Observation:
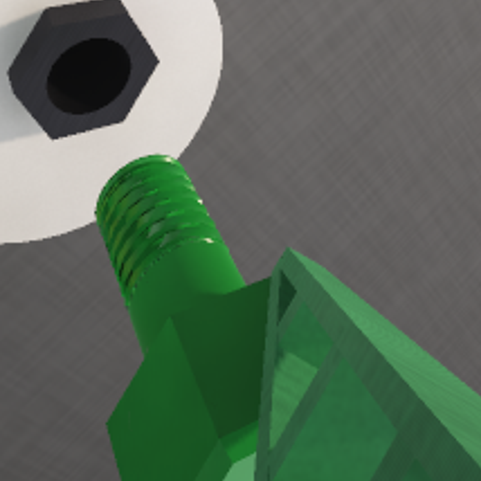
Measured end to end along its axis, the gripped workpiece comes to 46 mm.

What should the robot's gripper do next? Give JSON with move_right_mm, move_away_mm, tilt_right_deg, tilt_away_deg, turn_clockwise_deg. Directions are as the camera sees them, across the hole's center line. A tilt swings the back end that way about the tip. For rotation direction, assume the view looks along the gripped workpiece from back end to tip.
{"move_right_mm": 0.0, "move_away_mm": 0.0, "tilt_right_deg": 0, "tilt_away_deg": 0, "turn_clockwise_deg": 0}
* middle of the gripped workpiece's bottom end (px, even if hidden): [141, 194]
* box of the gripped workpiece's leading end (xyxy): [98, 155, 182, 232]
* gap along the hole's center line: 33.5 mm
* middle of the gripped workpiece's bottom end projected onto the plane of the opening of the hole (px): [89, 76]
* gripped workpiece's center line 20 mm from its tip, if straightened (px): [187, 298]
